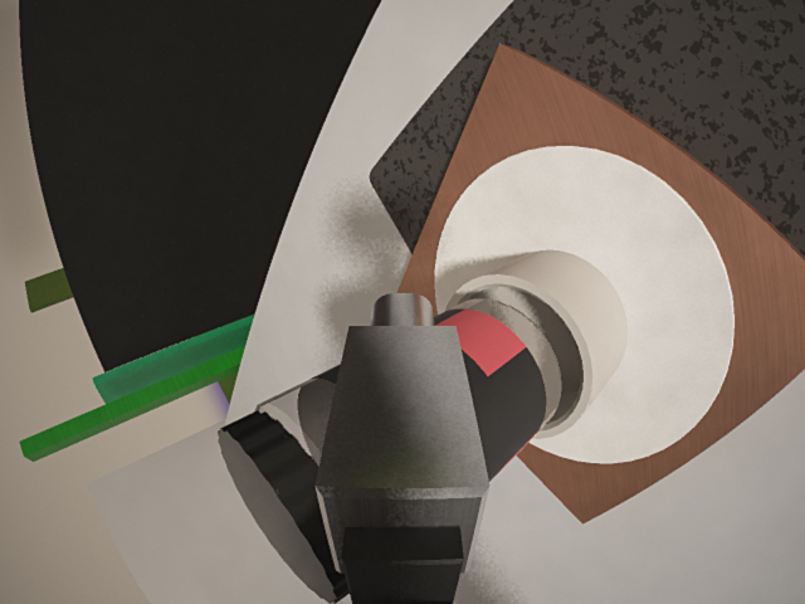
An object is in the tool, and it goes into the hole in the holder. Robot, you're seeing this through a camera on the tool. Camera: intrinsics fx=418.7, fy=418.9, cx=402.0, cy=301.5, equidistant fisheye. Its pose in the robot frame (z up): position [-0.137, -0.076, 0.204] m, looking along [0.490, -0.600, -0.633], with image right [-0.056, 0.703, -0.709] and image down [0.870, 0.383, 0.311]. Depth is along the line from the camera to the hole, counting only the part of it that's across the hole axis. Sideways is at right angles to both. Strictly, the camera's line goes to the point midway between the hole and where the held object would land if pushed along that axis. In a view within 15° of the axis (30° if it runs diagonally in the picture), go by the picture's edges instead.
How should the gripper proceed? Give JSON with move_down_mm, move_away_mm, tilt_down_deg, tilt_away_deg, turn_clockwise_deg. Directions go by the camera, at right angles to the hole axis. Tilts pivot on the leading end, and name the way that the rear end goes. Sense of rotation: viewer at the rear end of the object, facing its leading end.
{"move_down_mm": 1.2, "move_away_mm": 2.3, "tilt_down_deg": 0, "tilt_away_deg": 0, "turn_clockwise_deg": 0}

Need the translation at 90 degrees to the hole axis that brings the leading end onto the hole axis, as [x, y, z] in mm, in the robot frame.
[2.6, -0.2, 0.0]

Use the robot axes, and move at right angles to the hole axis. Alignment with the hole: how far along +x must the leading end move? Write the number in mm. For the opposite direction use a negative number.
+2.6

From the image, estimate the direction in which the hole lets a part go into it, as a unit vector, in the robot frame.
[0.00, 0.00, -1.00]

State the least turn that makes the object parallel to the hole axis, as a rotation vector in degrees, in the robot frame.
[0, 0, 0]

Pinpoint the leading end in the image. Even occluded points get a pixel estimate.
(497, 367)

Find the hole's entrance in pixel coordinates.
(509, 362)

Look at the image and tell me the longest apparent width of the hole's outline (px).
151 px

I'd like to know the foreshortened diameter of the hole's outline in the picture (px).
114 px

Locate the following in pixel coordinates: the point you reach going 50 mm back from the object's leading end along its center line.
(414, 428)

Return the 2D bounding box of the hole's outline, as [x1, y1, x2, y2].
[450, 288, 579, 428]

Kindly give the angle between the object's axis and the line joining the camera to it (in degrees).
44°

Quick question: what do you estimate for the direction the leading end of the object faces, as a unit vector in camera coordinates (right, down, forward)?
[0.71, -0.31, 0.63]

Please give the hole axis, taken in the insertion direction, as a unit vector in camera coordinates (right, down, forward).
[0.71, -0.31, 0.63]

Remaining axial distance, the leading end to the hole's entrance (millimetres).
10.4 mm

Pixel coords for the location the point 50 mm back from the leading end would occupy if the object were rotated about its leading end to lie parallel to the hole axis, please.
(414, 428)

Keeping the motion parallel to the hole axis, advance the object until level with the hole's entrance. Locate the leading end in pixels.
(510, 357)

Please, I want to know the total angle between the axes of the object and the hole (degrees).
0°
